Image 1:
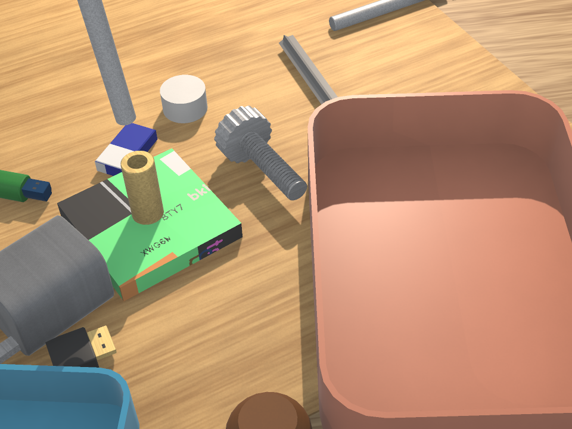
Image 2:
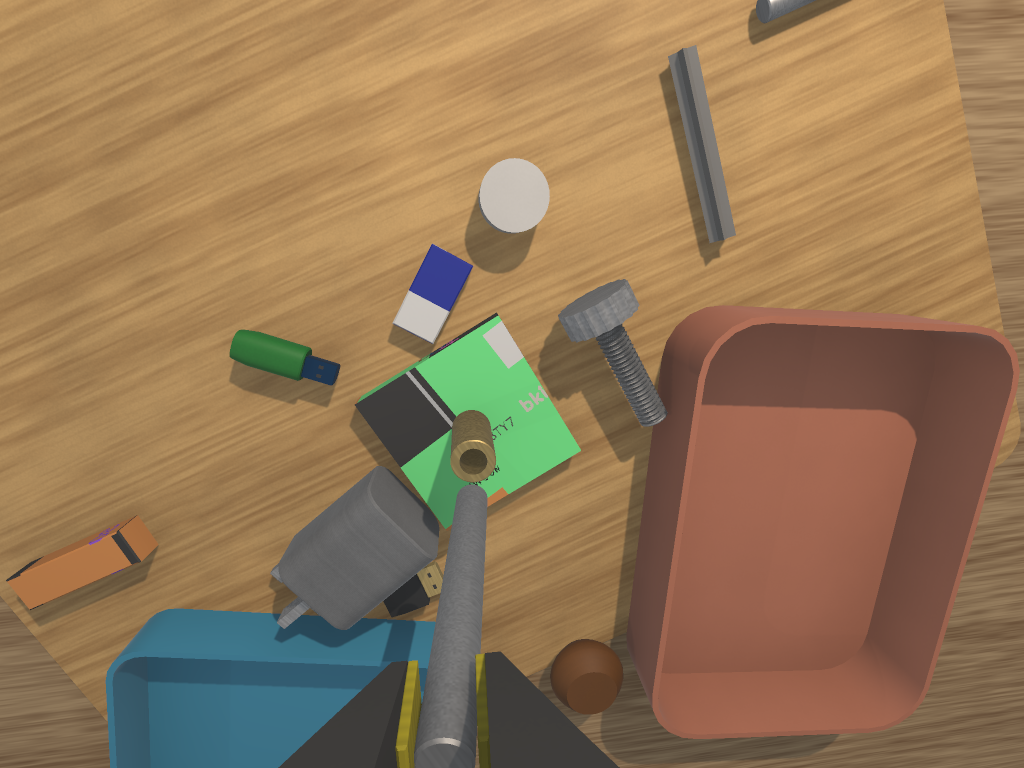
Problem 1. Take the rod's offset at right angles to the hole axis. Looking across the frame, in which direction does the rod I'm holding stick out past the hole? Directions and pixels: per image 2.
To the left.

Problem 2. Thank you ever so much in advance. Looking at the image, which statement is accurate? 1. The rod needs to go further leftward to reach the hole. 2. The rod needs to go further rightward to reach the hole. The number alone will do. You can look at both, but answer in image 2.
2

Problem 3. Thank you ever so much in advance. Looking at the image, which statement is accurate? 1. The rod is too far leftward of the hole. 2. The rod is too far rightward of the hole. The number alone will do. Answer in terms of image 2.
1

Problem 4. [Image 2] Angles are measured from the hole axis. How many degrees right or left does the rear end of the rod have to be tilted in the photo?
4° right.
